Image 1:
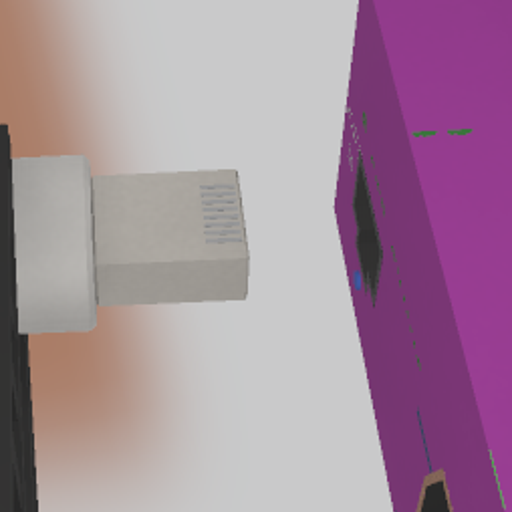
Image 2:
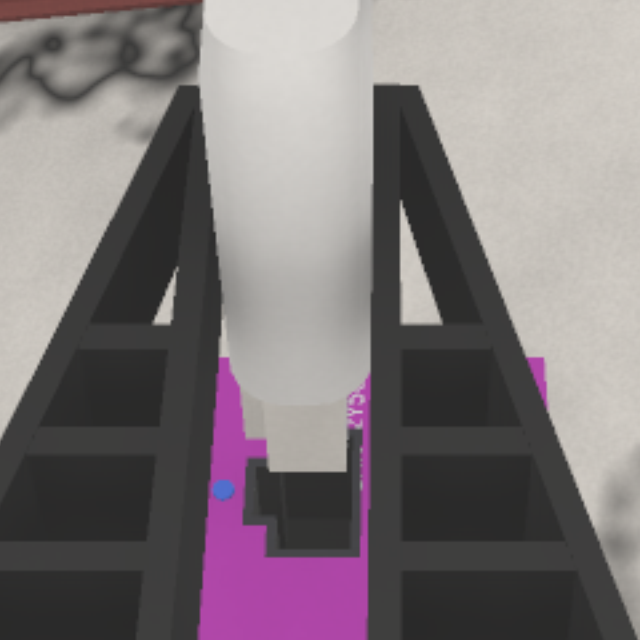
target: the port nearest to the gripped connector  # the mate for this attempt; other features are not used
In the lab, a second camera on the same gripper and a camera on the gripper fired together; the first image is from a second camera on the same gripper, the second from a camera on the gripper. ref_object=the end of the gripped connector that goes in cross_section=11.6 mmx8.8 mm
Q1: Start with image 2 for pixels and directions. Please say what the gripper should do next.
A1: It's lined up and straight, so guide it straight in.
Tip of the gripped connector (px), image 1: [242, 233]
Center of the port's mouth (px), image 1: [367, 228]
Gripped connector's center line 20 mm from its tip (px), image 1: [43, 242]
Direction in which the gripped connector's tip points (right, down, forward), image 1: [1.00, -0.05, -0.05]
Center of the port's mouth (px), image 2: [314, 491]
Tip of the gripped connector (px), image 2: [309, 415]
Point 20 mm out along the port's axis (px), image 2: [307, 366]
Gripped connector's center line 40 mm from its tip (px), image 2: [291, 107]
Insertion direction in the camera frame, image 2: [0.00, 0.70, 0.72]
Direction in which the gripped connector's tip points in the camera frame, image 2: [0.00, 0.70, 0.72]
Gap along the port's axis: 12.4 mm
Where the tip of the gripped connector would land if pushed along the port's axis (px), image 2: [314, 490]
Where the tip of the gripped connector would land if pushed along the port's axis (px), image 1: [366, 227]

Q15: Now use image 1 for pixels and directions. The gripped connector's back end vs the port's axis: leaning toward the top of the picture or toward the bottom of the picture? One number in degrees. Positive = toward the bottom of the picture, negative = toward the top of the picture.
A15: 0
